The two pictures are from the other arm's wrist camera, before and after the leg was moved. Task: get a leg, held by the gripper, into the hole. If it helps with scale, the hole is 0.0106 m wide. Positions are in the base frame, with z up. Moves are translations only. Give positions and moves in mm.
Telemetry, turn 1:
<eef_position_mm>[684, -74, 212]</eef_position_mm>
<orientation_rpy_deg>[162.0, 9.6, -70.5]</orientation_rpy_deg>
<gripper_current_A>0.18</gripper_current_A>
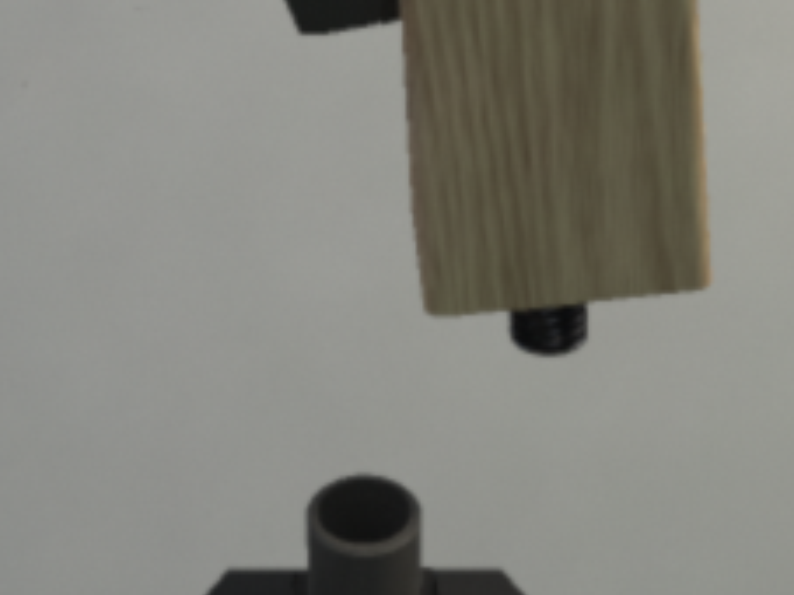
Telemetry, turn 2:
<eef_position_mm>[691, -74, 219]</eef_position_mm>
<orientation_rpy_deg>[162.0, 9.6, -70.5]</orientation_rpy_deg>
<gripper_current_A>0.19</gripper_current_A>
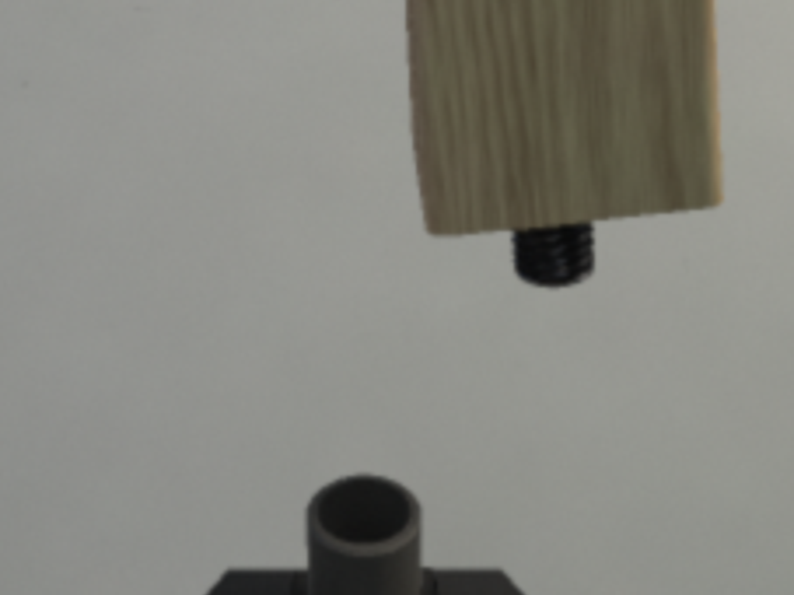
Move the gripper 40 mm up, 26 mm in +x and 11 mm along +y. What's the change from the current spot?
[26, 11, 40]

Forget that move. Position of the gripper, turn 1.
[684, -74, 212]
